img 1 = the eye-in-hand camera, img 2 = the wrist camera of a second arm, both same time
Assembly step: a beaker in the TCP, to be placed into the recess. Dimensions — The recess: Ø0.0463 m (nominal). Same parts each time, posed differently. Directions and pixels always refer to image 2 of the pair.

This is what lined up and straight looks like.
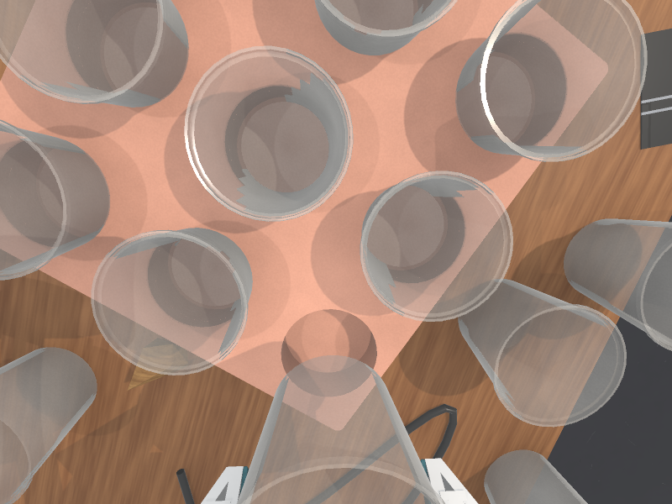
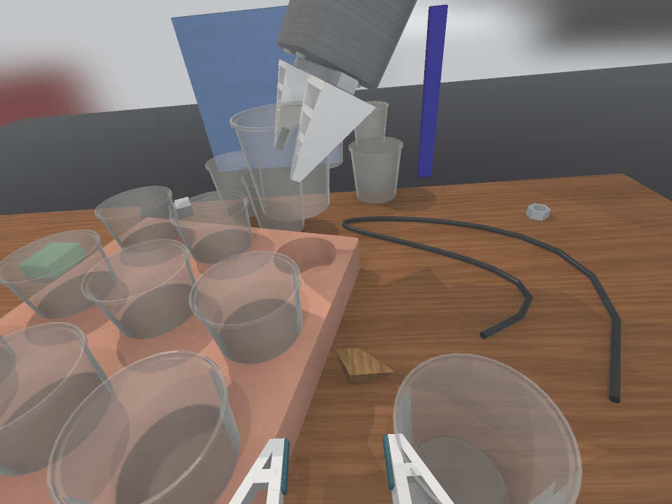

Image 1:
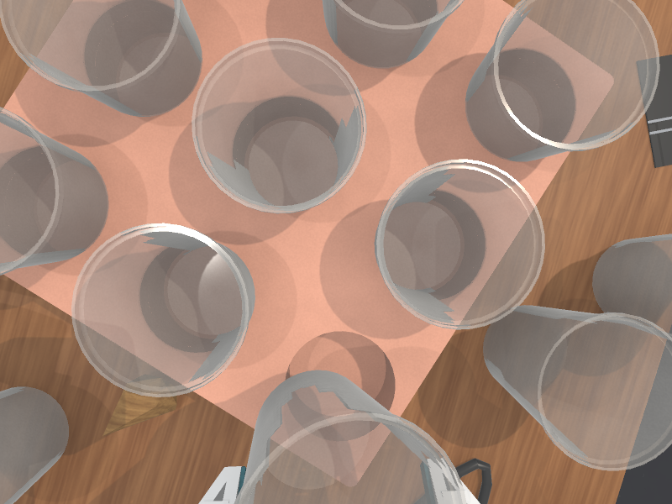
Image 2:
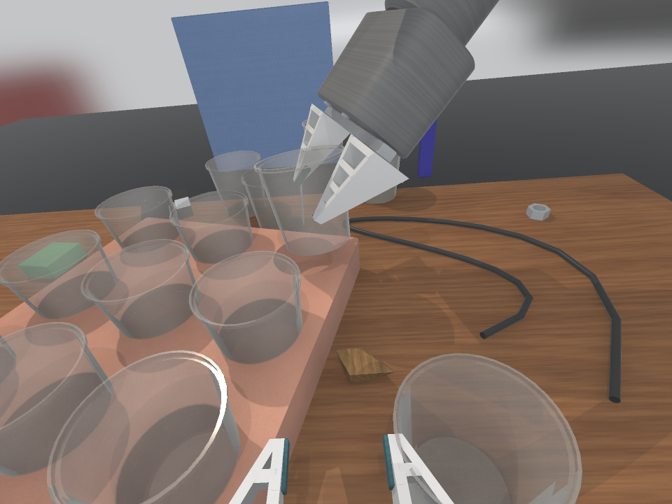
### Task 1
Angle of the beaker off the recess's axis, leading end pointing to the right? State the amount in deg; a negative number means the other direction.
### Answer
+4

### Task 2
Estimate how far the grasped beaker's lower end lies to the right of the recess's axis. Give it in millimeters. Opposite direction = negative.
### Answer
+10.8

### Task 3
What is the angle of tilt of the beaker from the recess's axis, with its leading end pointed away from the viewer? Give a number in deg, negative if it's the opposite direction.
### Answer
-10
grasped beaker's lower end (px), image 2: [318, 239]

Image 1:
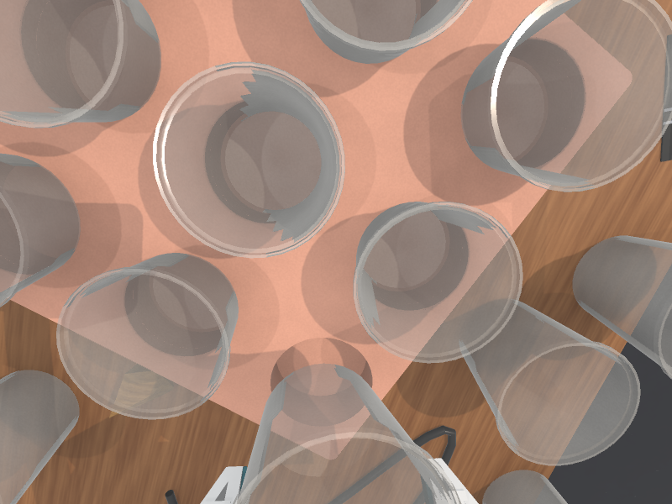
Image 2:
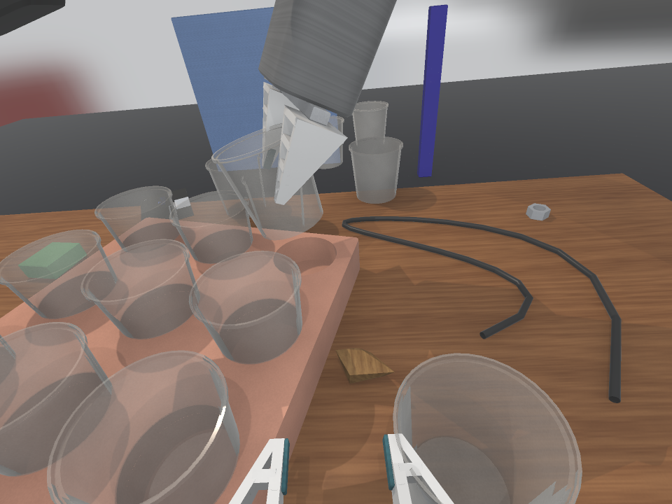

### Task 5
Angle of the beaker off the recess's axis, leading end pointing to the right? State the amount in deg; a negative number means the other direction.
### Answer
+12

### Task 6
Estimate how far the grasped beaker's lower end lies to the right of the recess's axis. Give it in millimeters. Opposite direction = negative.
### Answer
-4.6

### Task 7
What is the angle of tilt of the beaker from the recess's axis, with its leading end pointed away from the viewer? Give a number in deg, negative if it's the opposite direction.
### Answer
-5
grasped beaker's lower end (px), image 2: [292, 221]

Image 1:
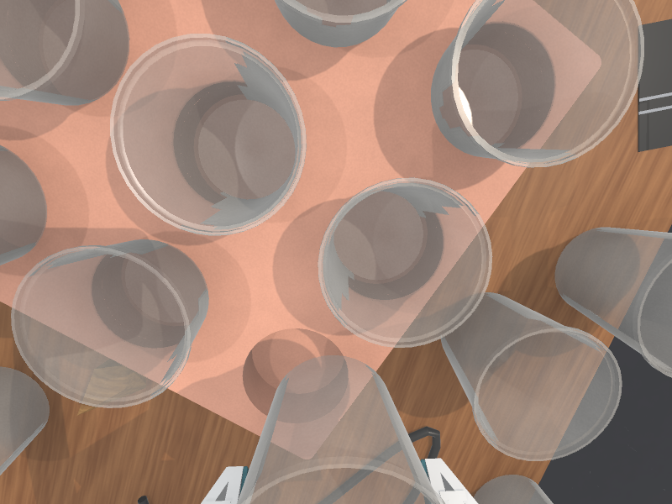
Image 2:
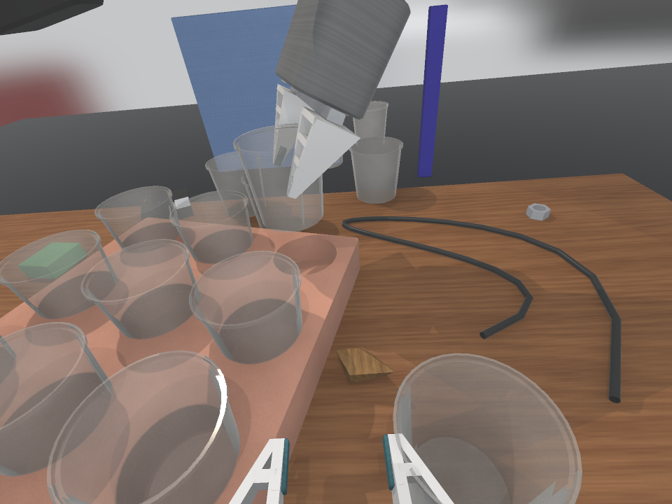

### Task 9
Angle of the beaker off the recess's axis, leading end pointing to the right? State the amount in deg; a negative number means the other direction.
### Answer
0

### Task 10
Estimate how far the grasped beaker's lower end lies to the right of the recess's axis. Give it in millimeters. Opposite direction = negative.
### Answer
-3.6

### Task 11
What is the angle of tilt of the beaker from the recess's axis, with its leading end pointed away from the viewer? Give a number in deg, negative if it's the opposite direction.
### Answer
0
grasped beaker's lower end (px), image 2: [293, 215]

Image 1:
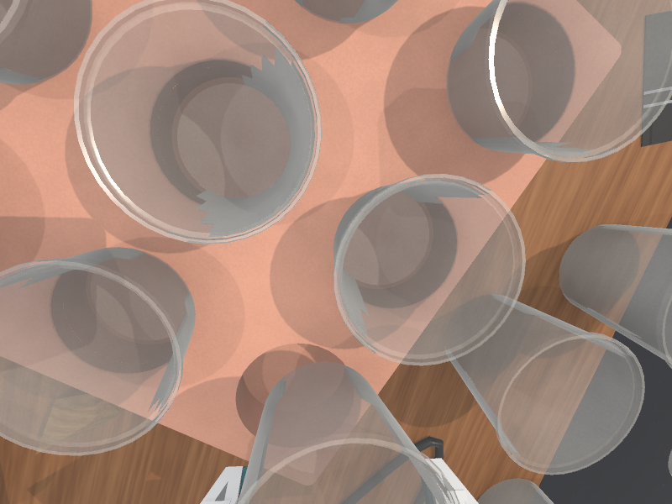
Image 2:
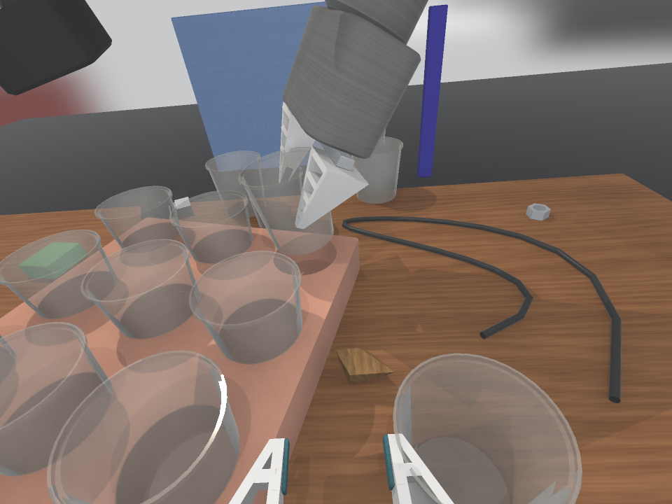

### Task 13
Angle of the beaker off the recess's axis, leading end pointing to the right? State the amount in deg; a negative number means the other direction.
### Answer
+8

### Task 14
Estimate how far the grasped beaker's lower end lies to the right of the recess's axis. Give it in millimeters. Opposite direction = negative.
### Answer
+1.9

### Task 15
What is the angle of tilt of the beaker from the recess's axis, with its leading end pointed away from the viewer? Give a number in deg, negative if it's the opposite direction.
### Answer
+1
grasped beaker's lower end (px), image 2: [304, 236]

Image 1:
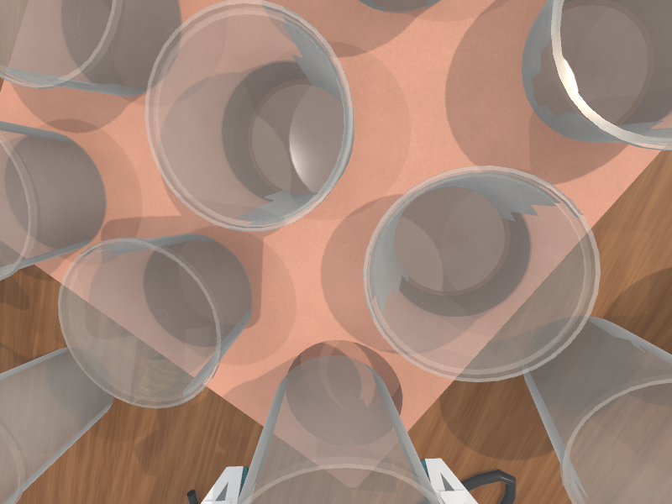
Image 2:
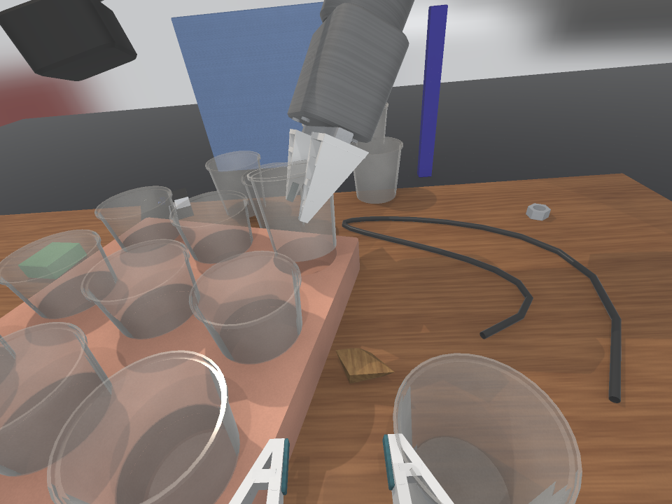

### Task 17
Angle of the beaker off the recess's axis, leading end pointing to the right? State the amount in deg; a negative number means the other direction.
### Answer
+1

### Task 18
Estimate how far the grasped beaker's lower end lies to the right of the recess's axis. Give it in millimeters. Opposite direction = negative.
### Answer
+1.4

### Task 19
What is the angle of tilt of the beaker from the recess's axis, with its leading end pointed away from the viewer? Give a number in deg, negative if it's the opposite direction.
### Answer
-12
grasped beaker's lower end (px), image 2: [305, 247]
